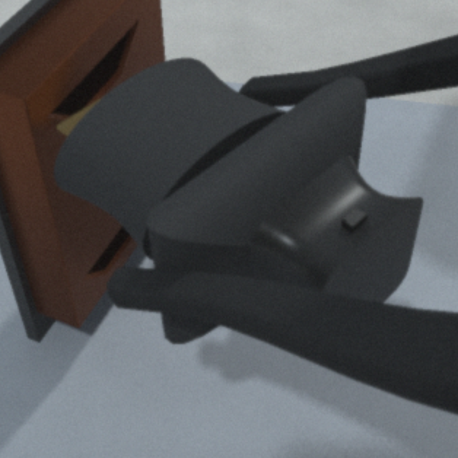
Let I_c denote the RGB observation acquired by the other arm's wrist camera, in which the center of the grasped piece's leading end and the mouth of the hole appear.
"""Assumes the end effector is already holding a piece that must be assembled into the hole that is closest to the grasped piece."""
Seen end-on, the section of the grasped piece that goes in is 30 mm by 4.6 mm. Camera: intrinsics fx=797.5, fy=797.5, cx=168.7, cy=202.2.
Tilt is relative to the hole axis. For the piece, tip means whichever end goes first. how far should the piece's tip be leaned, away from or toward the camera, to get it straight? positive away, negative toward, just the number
-15°

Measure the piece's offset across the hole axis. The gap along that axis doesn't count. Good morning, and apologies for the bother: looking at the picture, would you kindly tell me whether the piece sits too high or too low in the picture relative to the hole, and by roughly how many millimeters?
Too low, by 5 mm

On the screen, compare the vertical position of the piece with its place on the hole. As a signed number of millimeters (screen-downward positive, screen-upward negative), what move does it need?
-5 mm

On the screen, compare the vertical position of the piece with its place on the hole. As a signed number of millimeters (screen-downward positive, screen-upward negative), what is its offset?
+5 mm

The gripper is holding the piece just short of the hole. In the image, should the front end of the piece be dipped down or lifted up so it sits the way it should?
down

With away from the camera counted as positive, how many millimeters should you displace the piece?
5 mm

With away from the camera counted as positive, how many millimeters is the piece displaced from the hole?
-5 mm

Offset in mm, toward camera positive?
5 mm
